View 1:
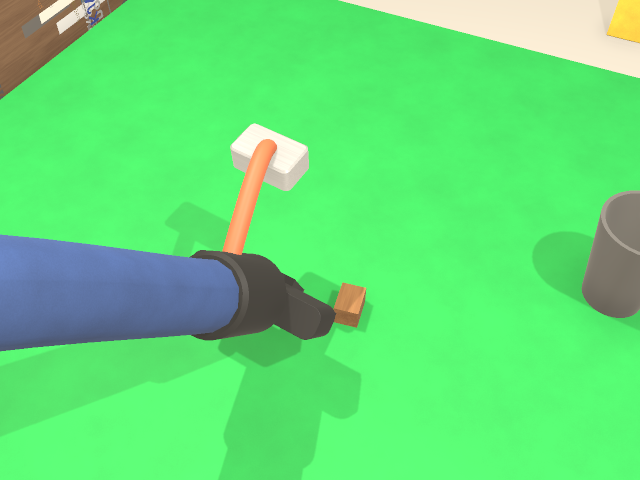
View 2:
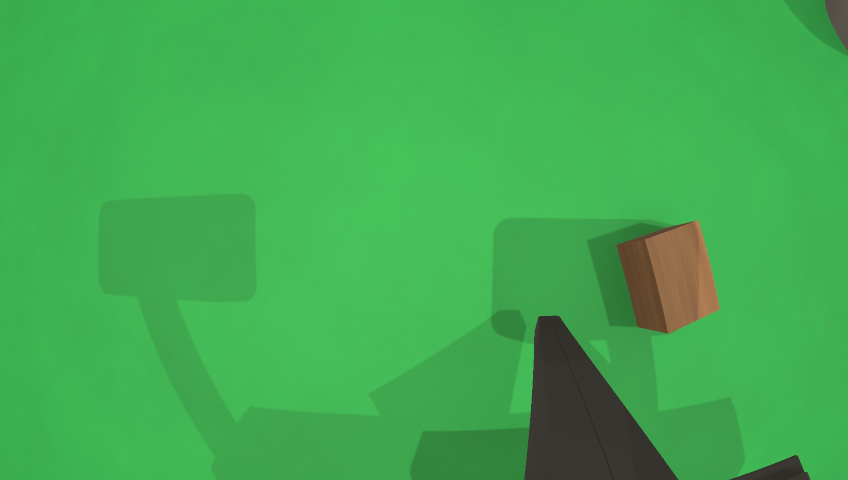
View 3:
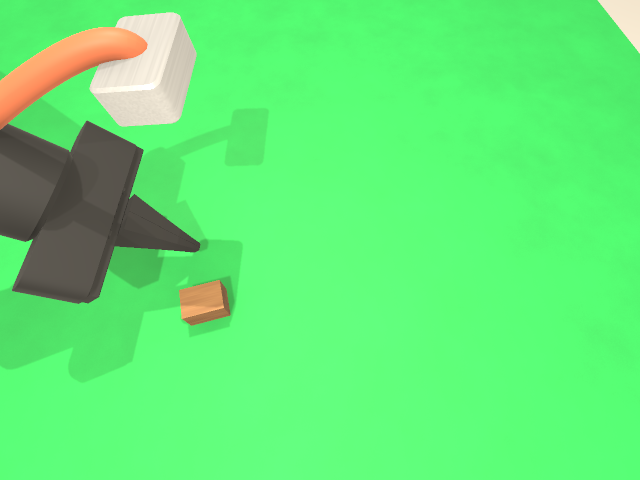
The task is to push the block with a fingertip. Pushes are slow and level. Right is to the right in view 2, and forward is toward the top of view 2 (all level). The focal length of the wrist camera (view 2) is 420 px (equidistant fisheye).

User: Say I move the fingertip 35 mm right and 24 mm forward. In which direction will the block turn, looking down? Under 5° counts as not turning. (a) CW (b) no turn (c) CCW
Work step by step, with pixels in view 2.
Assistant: The push goes from [545, 321] to [648, 242].
In view 2, it goes mostly right.
The center of mass is at [668, 276].
The push's line passes above the center of mass.
Pushing right, above the center of mass, turns it clockwise.
Answer: a

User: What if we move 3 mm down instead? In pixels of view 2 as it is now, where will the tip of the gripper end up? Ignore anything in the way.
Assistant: [543, 320]

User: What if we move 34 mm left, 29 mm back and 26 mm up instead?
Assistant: [431, 454]
